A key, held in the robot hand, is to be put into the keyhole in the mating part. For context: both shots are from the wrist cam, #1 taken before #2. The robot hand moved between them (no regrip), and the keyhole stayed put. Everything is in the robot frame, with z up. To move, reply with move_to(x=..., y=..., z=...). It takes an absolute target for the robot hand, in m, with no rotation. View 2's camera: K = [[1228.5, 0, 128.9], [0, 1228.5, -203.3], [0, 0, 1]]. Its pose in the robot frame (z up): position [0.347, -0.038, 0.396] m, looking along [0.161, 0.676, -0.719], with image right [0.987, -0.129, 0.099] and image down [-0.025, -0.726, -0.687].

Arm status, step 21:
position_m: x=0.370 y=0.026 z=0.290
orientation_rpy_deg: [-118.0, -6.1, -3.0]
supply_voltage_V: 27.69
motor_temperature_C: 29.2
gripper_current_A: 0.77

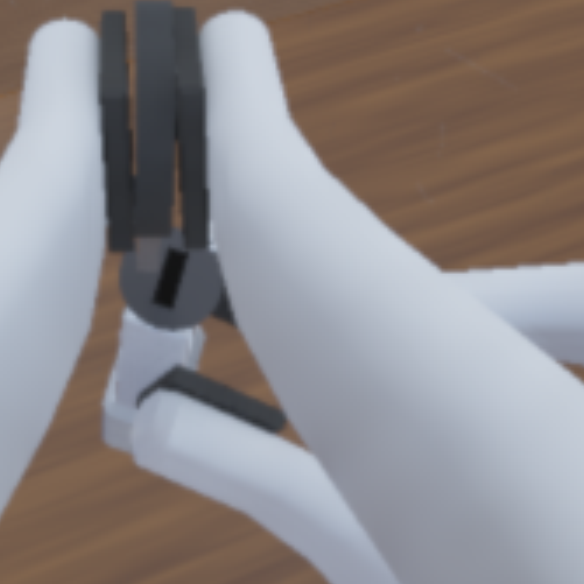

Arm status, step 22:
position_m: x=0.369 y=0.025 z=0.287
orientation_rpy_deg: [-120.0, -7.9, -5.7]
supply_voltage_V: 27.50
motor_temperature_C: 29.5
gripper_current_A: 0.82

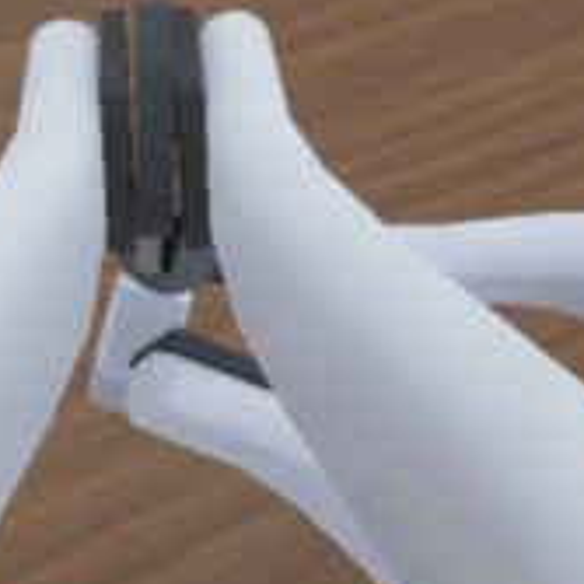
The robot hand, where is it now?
x=0.369 y=0.025 z=0.287
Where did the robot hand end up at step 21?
x=0.370 y=0.026 z=0.290
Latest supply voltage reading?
27.50 V
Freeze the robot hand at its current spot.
move_to(x=0.369, y=0.025, z=0.287)
